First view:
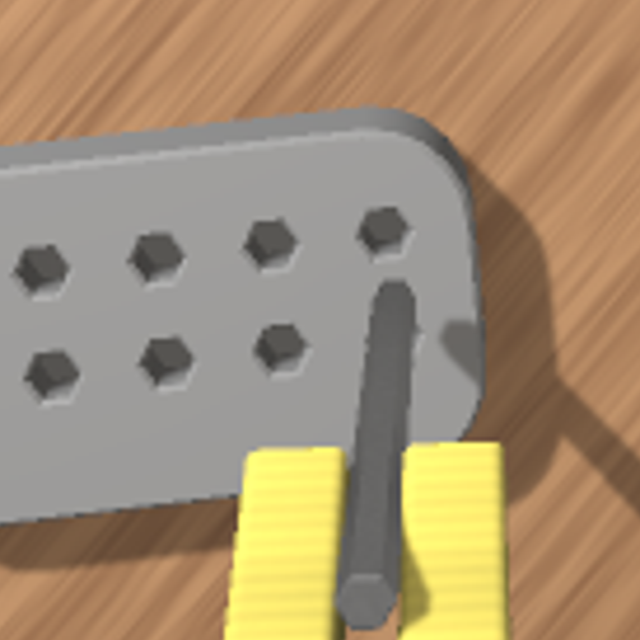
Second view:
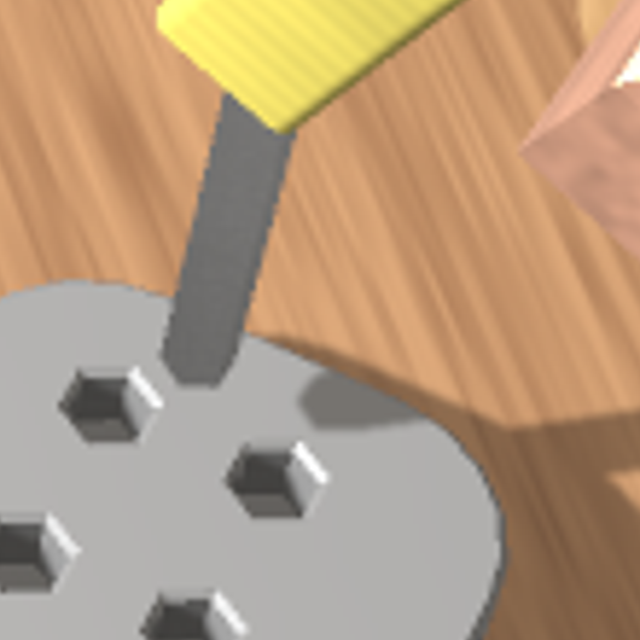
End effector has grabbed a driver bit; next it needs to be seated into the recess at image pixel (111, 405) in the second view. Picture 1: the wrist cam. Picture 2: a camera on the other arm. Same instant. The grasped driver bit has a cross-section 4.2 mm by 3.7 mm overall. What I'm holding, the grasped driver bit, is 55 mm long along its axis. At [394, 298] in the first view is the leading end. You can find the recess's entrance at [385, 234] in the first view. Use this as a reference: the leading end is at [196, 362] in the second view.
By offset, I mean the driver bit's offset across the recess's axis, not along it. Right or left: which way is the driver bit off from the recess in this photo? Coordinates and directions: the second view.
It's off to the right.
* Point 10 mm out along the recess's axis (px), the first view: [381, 270]
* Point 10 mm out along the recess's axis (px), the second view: [133, 308]
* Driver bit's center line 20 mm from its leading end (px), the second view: [250, 152]
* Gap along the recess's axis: 6.5 mm
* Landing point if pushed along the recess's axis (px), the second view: [180, 424]
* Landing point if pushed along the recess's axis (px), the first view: [396, 274]
